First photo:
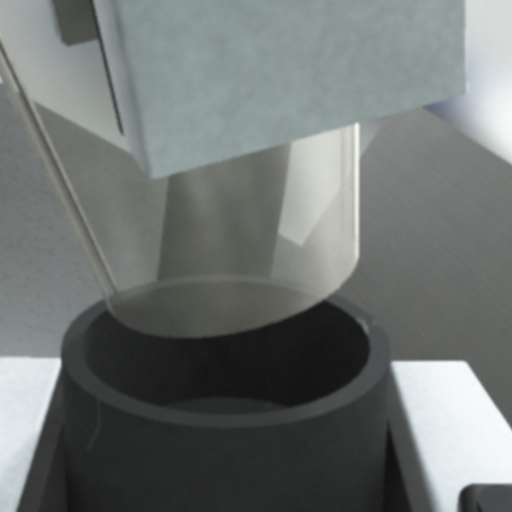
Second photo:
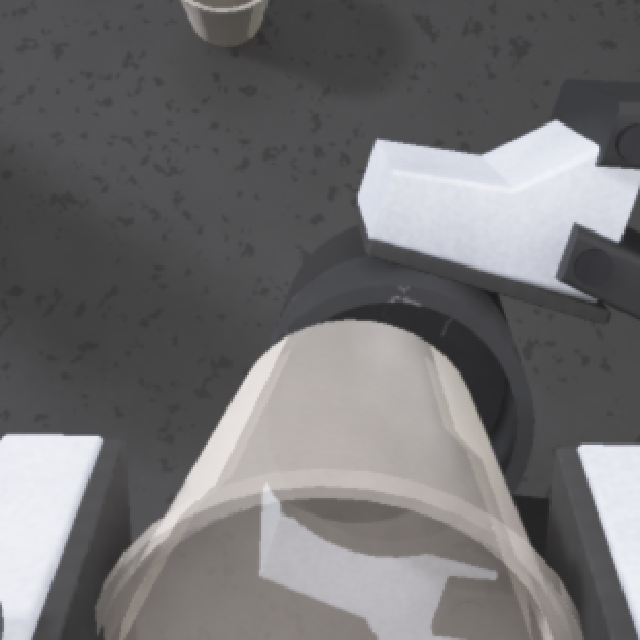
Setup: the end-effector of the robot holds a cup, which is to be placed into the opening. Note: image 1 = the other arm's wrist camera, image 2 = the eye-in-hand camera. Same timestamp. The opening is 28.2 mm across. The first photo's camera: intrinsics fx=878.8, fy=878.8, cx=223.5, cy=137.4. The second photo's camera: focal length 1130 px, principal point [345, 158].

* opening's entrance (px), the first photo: [225, 337]
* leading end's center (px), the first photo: [231, 269]
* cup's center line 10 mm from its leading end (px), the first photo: [211, 178]
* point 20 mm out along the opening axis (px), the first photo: [227, 140]
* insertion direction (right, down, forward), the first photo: [-0.01, 0.97, 0.24]
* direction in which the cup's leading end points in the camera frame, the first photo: [0.20, 0.94, 0.29]
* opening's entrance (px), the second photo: [391, 423]
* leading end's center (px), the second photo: [355, 426]
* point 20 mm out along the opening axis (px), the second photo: [390, 502]
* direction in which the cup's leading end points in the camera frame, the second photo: [0.05, -0.35, 0.93]
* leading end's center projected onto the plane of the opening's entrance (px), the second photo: [356, 407]
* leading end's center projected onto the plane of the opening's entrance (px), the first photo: [231, 318]

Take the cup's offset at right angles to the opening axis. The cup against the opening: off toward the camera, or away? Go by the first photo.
away

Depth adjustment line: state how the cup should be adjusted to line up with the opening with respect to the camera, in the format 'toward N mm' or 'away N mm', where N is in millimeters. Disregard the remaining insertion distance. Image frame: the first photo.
toward 4 mm

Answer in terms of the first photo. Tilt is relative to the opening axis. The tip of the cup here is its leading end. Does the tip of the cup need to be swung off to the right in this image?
No.

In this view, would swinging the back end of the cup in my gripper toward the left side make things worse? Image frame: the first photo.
Yes

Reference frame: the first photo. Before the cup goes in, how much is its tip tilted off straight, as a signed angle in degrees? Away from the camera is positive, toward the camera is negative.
+4°
